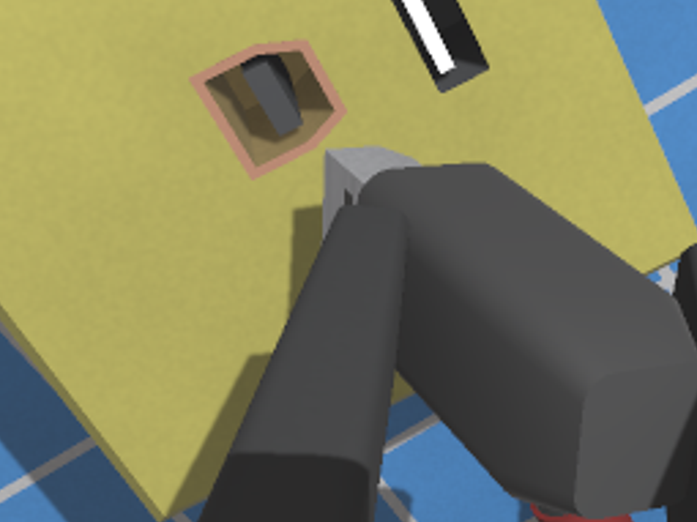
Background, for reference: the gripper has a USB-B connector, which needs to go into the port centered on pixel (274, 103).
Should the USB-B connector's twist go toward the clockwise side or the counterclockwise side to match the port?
counterclockwise

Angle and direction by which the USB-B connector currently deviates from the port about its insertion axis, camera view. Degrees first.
30.8° clockwise

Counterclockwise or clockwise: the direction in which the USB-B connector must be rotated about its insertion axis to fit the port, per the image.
counterclockwise

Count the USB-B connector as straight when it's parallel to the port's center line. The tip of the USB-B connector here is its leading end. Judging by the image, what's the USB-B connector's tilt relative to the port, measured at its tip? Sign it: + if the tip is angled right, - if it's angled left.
-13.9°

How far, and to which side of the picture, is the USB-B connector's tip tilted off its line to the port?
13.9° to the left

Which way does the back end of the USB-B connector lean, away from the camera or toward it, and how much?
Toward the camera, 3.4 degrees.

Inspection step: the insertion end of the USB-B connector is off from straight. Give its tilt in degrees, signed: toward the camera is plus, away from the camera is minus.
-3.4°

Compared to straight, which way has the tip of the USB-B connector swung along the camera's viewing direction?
Away from the camera

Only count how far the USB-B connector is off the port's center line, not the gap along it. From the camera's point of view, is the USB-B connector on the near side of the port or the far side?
The far side.

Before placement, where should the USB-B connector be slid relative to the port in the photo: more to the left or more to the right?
It should be slid more to the left.

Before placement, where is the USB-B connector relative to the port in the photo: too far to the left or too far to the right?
It's too far to the right.

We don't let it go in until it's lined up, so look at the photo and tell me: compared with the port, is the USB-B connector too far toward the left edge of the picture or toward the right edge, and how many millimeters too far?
Toward the right edge, 5 mm
